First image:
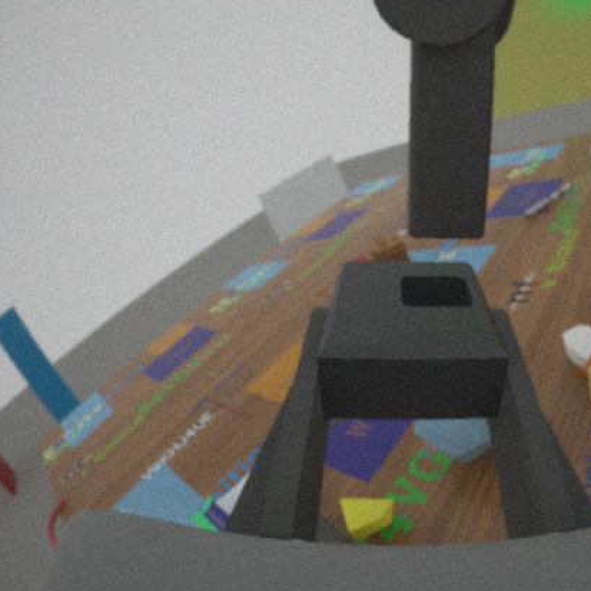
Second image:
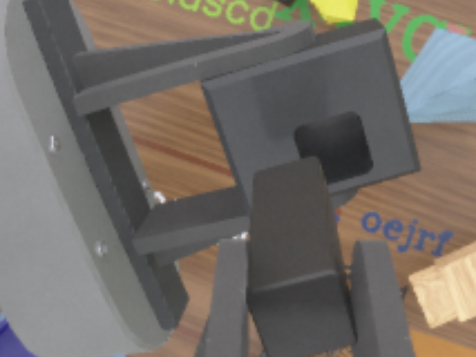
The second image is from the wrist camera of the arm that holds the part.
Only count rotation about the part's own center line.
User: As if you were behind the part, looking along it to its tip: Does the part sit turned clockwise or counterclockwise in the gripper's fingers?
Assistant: Counterclockwise
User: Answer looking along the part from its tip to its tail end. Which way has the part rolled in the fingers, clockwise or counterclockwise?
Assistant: Clockwise
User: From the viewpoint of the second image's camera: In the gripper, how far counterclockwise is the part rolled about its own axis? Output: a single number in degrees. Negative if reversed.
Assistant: 17
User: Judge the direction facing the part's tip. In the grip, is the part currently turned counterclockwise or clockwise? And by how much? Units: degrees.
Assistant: Clockwise, 17 deg
